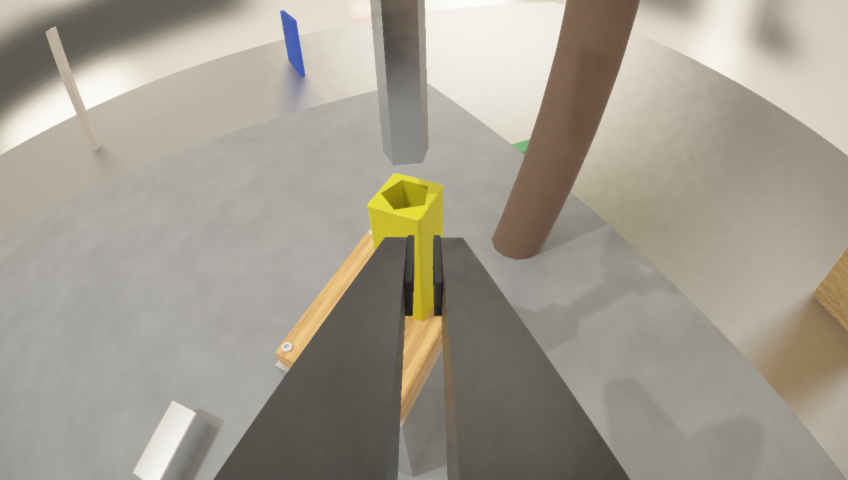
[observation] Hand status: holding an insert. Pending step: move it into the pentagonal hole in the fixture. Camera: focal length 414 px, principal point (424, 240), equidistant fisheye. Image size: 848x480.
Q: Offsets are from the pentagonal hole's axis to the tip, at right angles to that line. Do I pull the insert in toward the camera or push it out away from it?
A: Pull it in toward the camera, 1.9 mm.
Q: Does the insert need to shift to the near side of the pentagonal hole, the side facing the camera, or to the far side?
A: near
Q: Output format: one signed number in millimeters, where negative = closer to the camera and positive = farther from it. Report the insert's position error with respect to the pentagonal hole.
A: 1.9
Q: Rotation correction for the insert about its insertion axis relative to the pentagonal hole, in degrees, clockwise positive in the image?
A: -5
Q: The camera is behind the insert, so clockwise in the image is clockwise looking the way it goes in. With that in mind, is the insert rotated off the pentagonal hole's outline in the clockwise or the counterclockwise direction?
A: It's rotated off in the clockwise direction.
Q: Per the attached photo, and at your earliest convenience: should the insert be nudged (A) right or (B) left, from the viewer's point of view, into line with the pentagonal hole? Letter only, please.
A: B
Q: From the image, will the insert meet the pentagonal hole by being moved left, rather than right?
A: Yes
